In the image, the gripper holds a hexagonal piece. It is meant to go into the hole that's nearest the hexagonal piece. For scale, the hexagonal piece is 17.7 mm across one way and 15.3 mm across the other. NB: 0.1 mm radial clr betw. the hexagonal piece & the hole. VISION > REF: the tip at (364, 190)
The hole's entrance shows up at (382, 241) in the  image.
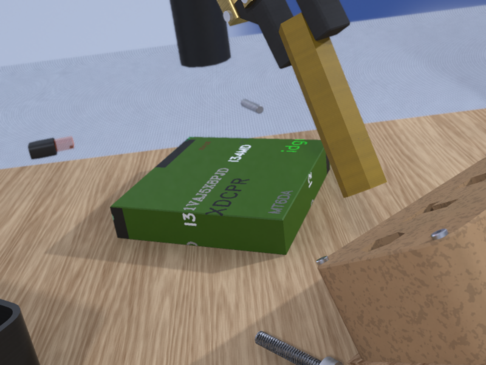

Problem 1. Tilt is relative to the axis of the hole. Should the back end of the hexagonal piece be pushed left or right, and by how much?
Left, 4°
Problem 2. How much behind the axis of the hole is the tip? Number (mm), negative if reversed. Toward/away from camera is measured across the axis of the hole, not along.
2.5
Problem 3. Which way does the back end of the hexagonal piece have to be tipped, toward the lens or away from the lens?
Toward the lens
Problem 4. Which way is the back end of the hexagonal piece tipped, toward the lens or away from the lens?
Away from the lens
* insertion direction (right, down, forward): [0.43, 0.90, -0.02]
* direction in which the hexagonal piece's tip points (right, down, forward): [0.35, 0.93, -0.06]
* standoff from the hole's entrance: 19.7 mm
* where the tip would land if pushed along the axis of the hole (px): (388, 238)
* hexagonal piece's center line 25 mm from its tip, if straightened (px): (335, 129)
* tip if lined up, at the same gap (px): (359, 193)
